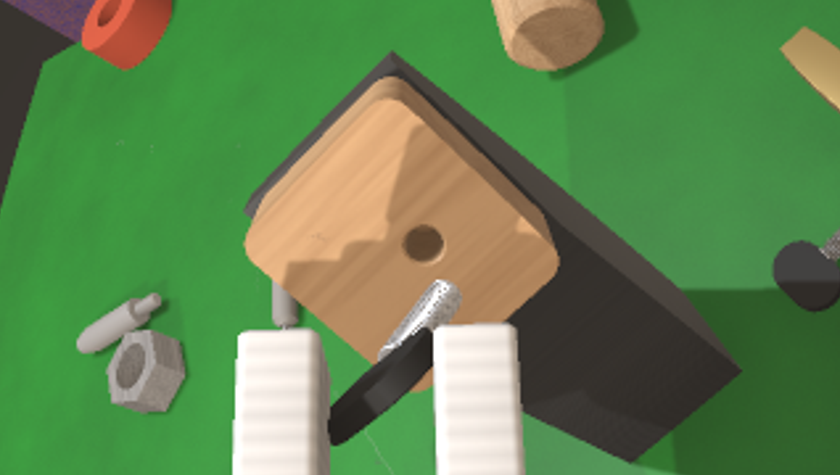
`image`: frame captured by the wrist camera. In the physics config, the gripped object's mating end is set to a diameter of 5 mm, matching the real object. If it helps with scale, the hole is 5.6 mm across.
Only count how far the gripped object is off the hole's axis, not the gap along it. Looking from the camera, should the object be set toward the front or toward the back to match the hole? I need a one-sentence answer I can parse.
It should be set toward the front.
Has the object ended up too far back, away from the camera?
Yes
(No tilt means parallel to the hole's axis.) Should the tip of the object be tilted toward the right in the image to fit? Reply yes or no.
no
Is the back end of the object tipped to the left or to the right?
left
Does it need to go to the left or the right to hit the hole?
left
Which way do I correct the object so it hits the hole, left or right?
left
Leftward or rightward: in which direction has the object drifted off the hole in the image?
Rightward
